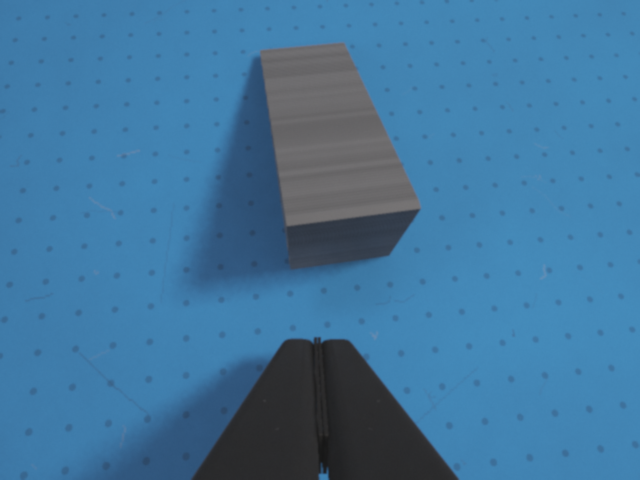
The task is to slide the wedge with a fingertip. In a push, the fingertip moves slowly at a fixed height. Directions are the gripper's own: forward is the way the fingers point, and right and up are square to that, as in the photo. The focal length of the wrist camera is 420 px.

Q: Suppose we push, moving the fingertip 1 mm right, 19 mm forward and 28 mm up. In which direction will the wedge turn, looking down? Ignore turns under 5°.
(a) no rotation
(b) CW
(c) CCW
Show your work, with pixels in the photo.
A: The push goes from (316, 351) to (320, 224).
In the photo, it goes mostly up.
The center of mass is at (327, 158).
The push's line passes through the center of mass.
Pushing up, through the center of mass, slides it with almost no turn.
Answer: a

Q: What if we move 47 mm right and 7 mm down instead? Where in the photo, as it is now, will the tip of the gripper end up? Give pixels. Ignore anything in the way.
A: (496, 375)

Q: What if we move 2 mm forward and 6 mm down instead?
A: (316, 366)

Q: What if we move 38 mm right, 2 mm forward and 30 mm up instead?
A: (477, 234)

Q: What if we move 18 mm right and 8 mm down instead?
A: (384, 380)
